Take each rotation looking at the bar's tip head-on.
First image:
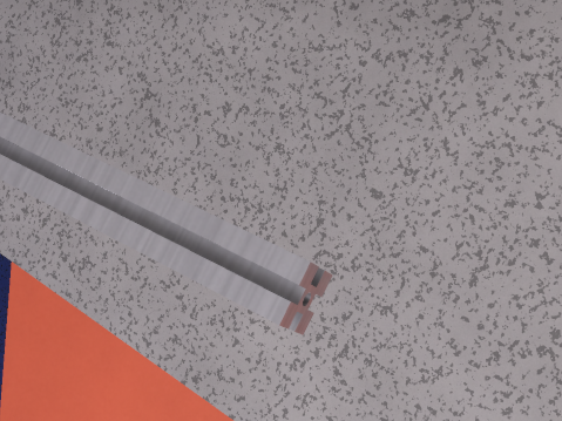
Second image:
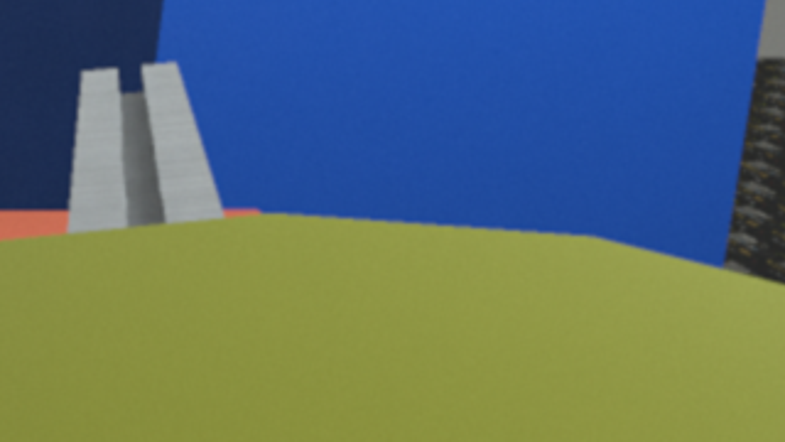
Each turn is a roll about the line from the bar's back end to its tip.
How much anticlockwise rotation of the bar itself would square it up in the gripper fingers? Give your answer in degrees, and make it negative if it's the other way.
5.0
